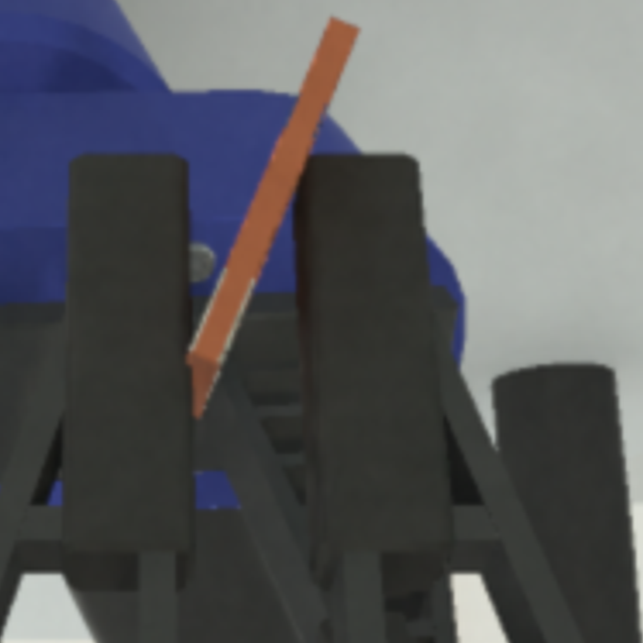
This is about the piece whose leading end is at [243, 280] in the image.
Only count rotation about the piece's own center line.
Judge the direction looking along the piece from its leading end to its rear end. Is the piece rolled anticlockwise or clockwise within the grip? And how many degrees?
anticlockwise, 23 degrees

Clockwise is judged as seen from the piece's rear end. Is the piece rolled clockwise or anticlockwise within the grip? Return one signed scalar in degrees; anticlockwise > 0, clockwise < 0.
-23

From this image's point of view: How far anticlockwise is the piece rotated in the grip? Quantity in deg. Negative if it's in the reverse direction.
-23

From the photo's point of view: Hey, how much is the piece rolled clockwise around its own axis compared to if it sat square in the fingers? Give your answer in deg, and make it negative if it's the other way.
23
